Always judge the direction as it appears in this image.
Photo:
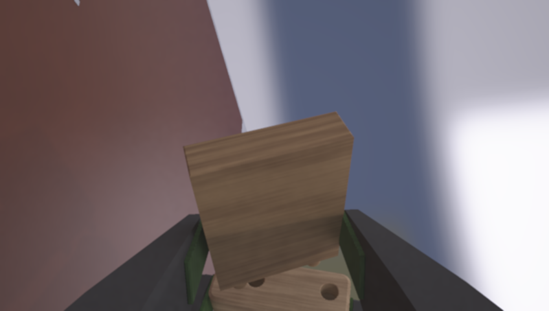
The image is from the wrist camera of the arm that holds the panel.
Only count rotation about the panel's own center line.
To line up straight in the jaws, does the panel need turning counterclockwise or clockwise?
Clockwise
